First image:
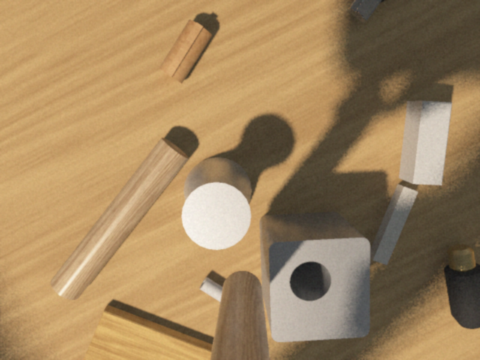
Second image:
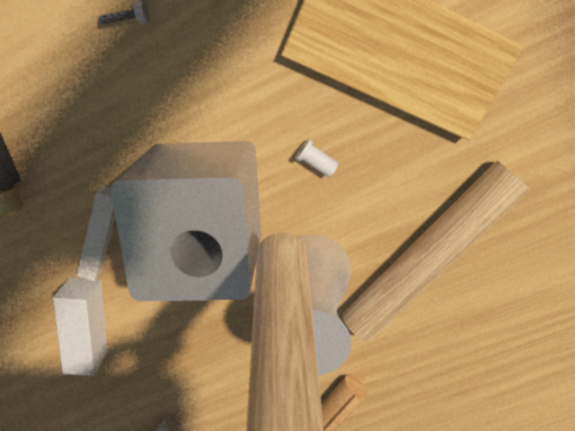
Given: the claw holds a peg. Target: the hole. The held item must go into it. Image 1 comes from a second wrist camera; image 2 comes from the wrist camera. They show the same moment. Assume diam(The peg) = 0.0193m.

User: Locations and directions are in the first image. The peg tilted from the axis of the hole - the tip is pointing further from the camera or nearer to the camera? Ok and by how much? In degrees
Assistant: Further, 6°

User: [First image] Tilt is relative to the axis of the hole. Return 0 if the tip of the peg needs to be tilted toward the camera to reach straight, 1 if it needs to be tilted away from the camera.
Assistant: 0
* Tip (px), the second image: (281, 253)

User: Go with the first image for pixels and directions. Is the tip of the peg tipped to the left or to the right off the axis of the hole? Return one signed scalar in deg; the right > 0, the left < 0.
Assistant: 1
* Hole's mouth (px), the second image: (196, 254)
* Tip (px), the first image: (242, 290)

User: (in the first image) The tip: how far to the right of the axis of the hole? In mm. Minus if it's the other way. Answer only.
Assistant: -33.4

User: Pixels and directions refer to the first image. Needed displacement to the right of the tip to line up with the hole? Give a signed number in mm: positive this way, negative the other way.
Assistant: 33.4
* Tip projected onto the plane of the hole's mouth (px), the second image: (282, 249)
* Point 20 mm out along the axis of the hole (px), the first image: (319, 298)
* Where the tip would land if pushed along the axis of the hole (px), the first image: (242, 287)
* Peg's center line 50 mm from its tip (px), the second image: (283, 342)
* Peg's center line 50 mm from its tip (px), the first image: (241, 331)
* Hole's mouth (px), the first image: (310, 281)
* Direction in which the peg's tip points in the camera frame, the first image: [0.01, -0.06, 1.00]
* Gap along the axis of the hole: 3.4 mm
